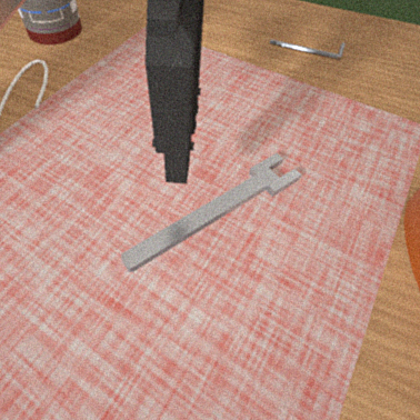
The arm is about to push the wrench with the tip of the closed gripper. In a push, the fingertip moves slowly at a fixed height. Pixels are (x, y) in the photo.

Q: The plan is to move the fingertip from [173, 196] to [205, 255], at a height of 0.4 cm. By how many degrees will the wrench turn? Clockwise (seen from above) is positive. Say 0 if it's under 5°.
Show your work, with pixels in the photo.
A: In the photo, it goes mostly down.
The center of mass is at [221, 206].
The push's line passes left of the center of mass.
Pushing down, left of the center of mass, turns it counterclockwise.
Answer: -30
